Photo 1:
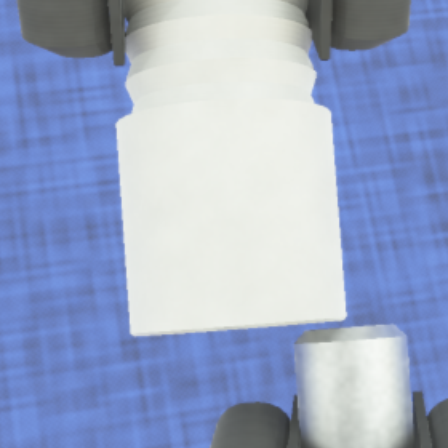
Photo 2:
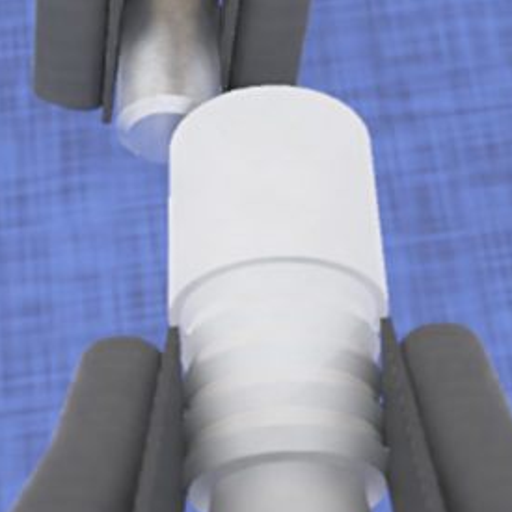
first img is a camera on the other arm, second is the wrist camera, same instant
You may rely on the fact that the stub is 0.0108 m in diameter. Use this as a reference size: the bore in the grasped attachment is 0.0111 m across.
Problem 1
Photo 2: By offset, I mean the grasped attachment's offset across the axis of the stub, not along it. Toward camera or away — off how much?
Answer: 1.2 mm away from the camera.
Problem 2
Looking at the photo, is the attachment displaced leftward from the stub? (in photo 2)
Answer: No
